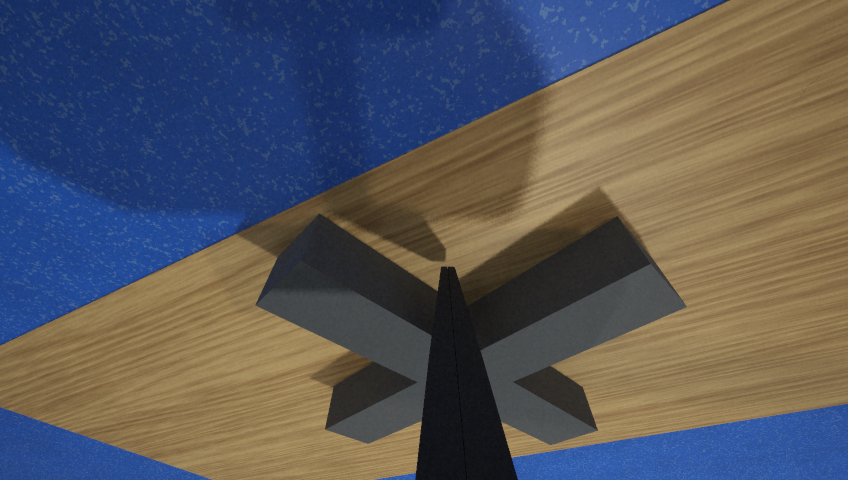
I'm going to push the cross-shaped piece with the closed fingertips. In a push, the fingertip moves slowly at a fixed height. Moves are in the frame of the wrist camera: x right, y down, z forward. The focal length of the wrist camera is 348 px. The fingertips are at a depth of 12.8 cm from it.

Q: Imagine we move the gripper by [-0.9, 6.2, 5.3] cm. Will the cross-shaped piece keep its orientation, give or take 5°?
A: No
